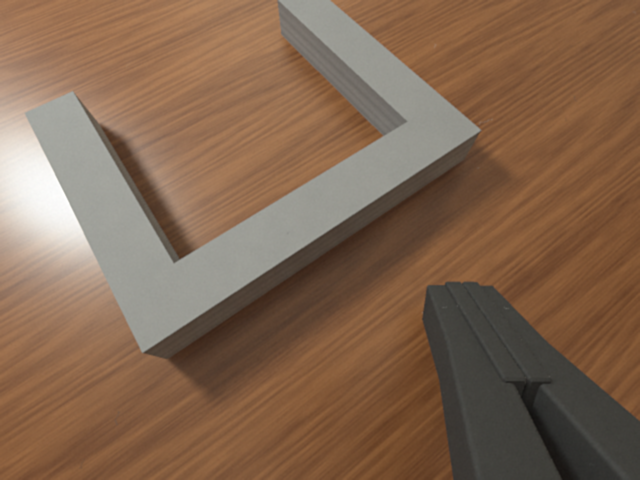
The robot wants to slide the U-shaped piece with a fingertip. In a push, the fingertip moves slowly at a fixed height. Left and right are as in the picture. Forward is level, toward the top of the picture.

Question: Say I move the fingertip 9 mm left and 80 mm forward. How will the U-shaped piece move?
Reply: It slides, and turns counterclockwise by about 20° (seen from above).
